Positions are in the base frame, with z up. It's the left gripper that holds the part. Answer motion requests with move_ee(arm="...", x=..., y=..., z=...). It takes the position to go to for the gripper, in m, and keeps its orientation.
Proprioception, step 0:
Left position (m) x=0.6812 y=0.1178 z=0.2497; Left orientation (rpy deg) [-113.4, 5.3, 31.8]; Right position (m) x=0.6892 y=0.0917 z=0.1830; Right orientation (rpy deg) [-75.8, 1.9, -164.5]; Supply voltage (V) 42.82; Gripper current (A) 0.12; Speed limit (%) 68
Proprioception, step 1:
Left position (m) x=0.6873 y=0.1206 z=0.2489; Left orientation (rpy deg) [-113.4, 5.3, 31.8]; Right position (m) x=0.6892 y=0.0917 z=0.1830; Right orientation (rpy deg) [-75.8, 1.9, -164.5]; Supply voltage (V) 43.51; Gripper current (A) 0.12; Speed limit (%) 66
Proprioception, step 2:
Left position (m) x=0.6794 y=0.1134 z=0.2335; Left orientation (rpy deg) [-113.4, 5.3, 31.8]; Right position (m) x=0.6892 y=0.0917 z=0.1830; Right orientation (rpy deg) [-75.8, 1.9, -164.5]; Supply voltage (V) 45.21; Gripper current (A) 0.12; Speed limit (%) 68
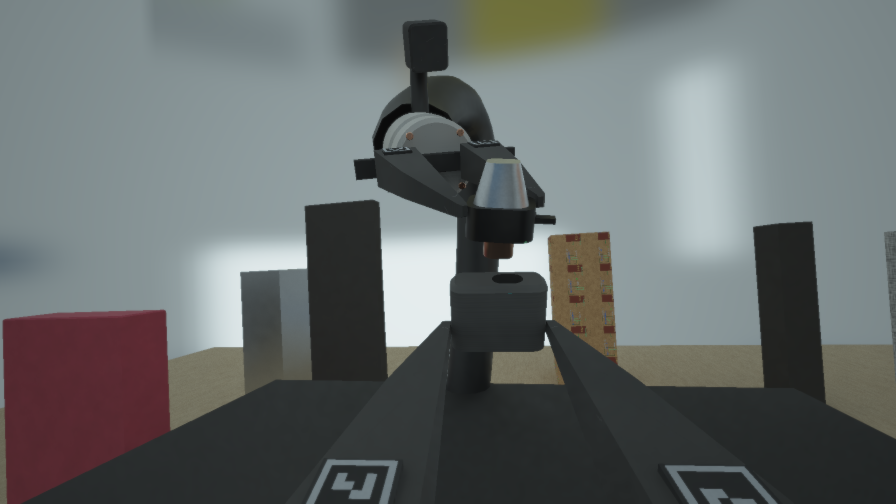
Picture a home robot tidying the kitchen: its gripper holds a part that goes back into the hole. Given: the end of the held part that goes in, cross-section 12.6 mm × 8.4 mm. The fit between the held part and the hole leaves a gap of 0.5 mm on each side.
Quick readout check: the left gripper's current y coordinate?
0.1134 m
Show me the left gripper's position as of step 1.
x=0.6873 y=0.1206 z=0.2489
